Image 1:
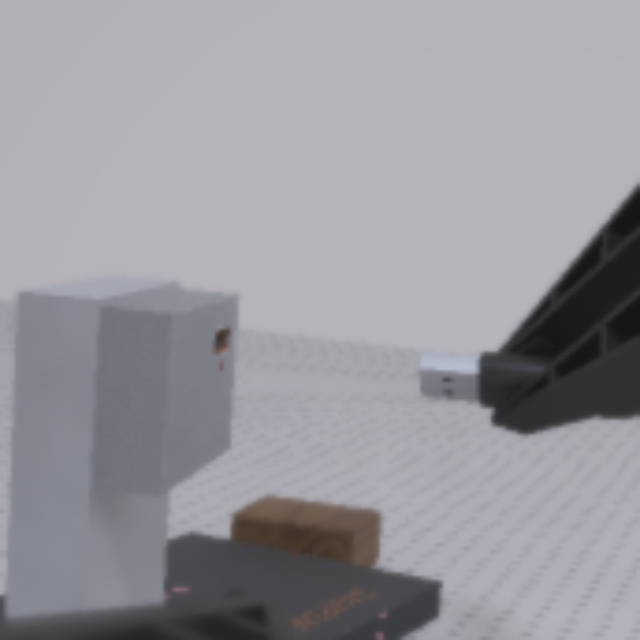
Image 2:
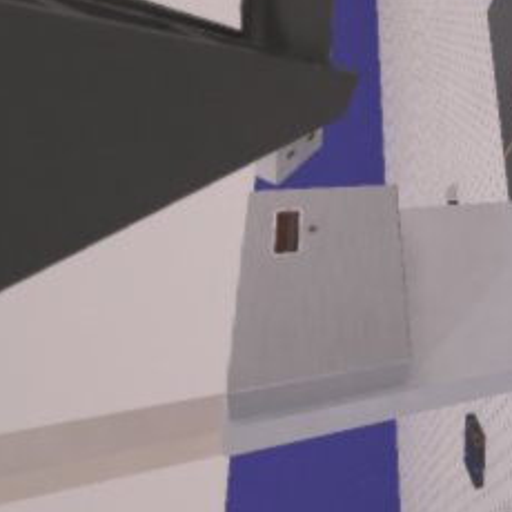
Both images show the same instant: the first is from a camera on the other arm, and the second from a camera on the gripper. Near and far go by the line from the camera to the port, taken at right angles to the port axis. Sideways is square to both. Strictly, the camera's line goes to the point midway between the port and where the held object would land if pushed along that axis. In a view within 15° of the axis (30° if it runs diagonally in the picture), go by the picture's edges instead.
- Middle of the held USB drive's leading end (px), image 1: [421, 373]
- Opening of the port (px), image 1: [222, 340]
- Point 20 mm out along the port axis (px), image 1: [315, 349]
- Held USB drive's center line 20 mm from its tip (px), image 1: [520, 382]
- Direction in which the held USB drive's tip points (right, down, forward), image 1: [-0.99, -0.09, 0.06]
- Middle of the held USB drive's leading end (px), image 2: [289, 159]
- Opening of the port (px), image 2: [287, 231]
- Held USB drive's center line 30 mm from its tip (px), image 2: [289, 40]
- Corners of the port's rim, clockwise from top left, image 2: [276, 211], [300, 210], [298, 251], [273, 254]
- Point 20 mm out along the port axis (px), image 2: [288, 180]
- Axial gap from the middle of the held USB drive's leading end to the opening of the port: 45 mm
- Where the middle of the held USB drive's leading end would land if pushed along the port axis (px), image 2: [288, 285]
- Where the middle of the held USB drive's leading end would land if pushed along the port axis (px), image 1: [203, 351]

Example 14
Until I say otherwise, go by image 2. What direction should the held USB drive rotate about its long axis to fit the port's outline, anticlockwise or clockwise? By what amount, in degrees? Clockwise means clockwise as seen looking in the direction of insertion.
Anticlockwise, 36°

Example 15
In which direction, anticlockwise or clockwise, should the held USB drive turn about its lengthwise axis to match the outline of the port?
Anticlockwise

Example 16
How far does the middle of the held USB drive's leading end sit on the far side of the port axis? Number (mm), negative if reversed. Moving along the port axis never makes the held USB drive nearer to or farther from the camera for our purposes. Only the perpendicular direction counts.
-15

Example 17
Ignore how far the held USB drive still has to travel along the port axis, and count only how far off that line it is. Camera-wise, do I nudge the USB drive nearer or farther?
farther

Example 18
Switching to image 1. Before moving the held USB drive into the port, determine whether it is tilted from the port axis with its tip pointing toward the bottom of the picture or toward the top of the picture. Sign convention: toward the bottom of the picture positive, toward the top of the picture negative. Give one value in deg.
0
